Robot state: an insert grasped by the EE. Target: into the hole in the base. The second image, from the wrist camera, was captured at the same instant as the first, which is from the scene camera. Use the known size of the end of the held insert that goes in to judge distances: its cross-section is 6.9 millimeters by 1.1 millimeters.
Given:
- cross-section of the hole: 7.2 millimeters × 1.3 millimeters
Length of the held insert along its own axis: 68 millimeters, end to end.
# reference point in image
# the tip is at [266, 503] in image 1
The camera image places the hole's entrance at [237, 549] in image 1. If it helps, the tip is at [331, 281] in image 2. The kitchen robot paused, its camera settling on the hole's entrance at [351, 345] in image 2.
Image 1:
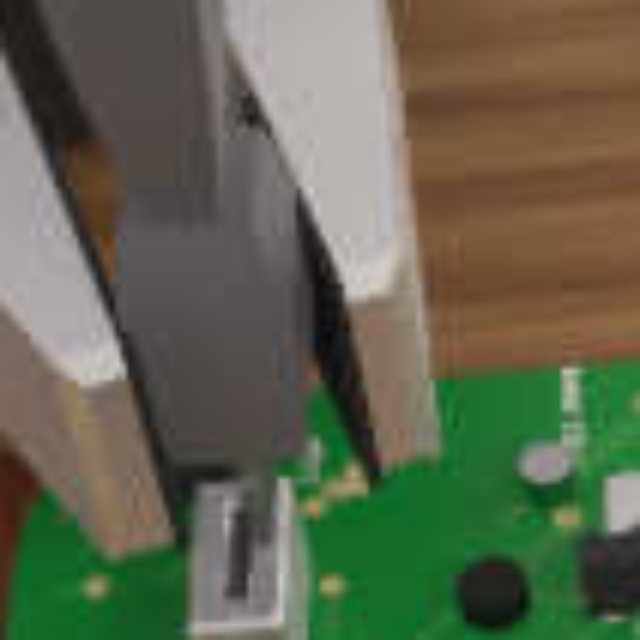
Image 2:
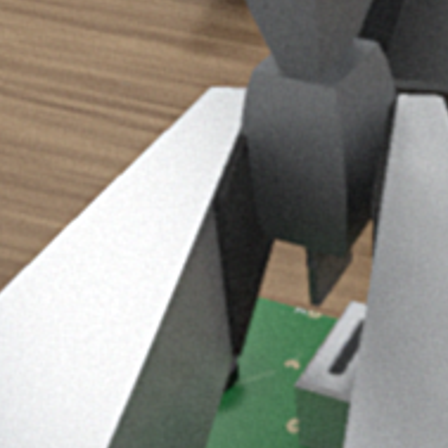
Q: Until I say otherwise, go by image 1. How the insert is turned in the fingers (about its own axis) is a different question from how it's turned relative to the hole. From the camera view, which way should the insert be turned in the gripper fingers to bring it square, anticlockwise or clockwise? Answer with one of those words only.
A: anticlockwise
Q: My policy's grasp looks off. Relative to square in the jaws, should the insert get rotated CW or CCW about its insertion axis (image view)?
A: CCW
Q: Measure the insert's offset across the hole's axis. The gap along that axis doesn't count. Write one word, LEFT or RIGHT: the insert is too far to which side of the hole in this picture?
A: RIGHT
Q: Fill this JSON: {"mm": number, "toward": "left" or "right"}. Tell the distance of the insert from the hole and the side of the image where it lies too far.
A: {"mm": 2.2, "toward": "right"}
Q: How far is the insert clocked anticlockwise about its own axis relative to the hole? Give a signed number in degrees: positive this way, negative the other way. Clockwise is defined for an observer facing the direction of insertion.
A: -1
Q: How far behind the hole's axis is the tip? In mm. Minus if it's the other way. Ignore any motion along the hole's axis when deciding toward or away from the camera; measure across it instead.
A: -2.2
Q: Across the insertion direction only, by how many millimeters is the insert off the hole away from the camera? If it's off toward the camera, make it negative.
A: -2.2 mm
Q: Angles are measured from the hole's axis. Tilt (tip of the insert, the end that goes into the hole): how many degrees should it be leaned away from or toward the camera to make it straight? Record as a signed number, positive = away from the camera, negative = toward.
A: 2°
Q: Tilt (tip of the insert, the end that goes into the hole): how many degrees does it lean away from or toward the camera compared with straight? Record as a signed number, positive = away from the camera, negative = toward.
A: -2°
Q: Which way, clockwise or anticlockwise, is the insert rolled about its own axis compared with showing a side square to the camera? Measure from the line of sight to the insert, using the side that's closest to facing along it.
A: Clockwise
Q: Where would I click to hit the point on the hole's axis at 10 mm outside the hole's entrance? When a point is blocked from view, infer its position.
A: [206, 427]
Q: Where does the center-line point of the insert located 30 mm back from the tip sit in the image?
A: [164, 75]
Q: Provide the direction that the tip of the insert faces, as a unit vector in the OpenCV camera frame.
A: [0.08, 0.64, 0.76]
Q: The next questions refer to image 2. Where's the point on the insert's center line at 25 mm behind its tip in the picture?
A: [315, 38]
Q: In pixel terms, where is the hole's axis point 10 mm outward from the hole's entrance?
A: [348, 260]
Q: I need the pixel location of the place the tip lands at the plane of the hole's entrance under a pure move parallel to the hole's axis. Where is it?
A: [333, 326]
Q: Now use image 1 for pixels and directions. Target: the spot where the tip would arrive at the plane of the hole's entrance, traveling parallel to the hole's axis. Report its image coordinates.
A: [282, 568]
